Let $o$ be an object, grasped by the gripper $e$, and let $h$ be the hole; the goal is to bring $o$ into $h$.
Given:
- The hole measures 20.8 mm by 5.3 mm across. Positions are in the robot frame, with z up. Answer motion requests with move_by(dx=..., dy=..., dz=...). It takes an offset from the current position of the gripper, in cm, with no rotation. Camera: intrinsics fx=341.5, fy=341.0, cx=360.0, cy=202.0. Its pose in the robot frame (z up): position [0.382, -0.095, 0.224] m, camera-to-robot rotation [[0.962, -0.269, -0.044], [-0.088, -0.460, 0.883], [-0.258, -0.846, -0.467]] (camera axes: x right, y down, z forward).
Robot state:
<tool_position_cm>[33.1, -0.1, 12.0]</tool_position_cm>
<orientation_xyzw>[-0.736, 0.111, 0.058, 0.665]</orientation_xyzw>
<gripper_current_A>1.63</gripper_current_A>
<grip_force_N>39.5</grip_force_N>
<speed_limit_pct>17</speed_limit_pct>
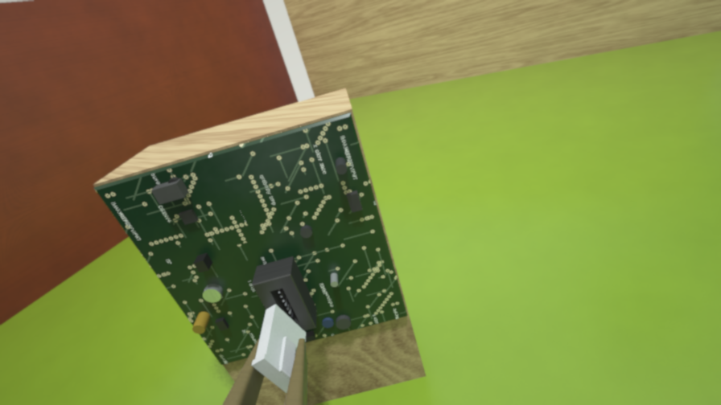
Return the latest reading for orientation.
[-0.736, 0.111, 0.058, 0.665]

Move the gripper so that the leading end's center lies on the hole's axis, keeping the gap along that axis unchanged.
move_by(dx=0.2, dy=0.0, dz=0.7)

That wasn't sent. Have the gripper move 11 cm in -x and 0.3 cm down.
move_by(dx=-11.0, dy=0.0, dz=-0.3)
